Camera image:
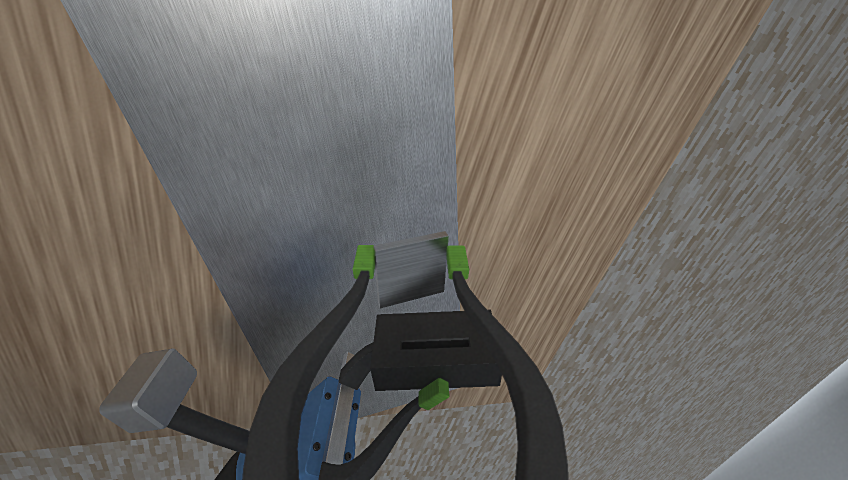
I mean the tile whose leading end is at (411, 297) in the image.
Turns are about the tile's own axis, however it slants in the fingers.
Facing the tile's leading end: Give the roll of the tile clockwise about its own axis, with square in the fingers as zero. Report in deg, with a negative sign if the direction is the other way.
19
